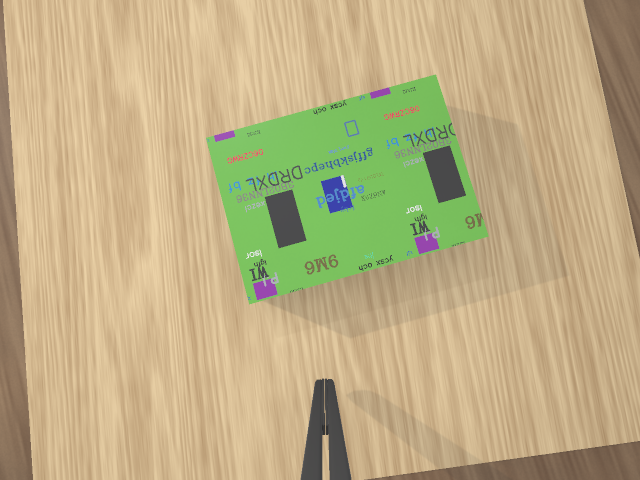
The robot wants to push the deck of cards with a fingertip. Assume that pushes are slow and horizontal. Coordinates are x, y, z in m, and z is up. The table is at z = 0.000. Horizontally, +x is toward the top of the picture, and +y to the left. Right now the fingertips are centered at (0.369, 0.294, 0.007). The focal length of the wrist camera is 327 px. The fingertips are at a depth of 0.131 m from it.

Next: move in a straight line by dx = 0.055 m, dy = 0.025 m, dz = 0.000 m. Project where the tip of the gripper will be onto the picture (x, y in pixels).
(264, 245)

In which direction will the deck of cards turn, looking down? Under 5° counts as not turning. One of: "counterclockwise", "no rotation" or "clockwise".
clockwise

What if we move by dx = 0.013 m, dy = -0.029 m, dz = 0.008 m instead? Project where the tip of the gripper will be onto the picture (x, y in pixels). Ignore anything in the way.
(401, 354)

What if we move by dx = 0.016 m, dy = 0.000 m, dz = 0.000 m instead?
(324, 343)
